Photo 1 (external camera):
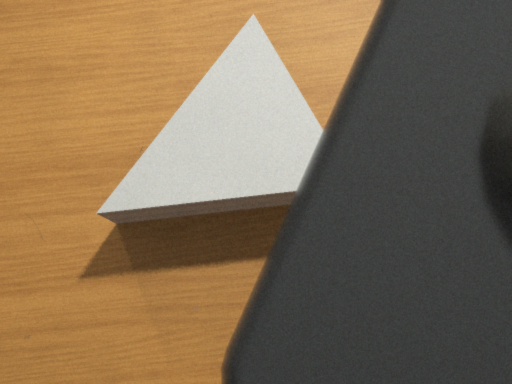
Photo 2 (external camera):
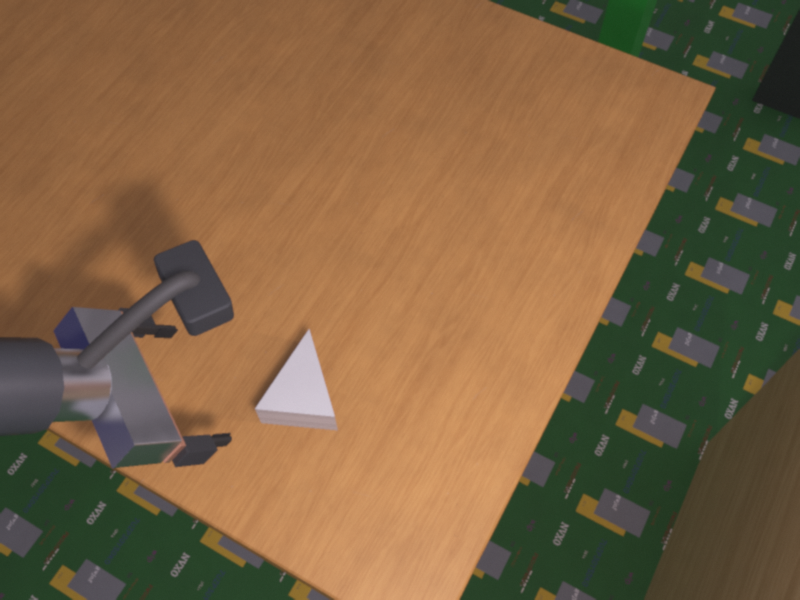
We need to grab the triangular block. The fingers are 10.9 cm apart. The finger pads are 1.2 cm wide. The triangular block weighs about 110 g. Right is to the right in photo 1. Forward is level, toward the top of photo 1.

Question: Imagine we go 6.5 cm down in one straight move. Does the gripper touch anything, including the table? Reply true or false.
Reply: false
